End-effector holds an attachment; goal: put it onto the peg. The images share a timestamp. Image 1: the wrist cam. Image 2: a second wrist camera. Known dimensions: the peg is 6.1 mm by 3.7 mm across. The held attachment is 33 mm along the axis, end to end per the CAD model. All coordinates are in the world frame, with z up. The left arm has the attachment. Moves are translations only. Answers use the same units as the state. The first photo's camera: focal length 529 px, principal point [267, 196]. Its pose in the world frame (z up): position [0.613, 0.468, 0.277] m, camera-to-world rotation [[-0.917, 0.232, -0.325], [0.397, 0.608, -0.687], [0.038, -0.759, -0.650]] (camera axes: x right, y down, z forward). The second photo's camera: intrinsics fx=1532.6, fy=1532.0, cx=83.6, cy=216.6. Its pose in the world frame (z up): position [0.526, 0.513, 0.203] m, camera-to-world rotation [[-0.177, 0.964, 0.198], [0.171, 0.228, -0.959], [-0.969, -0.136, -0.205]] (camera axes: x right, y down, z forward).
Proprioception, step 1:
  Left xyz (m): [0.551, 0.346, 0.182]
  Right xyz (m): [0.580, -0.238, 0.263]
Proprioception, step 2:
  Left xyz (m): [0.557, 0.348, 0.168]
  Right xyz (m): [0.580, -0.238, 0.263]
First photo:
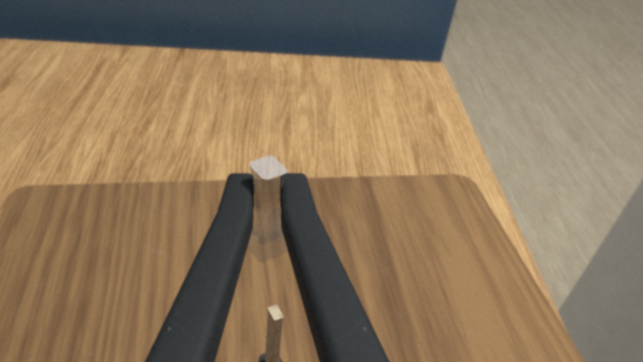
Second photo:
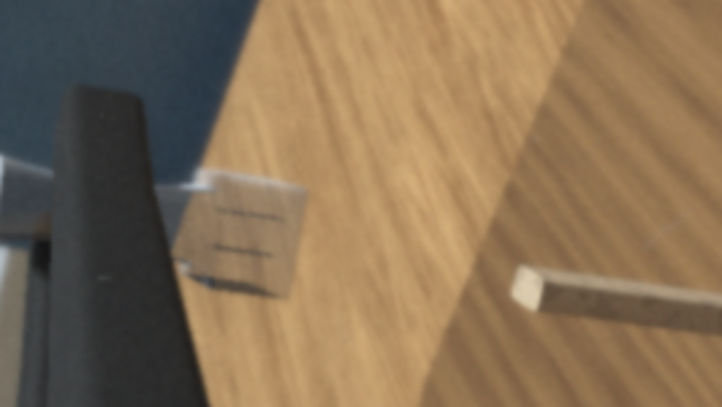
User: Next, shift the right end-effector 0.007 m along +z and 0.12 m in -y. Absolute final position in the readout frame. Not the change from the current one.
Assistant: [0.580, -0.358, 0.270]
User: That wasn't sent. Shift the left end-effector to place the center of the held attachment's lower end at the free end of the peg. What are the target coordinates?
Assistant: [0.556, 0.359, 0.143]
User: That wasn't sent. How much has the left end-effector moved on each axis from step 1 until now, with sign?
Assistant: [0.006, 0.002, -0.014]
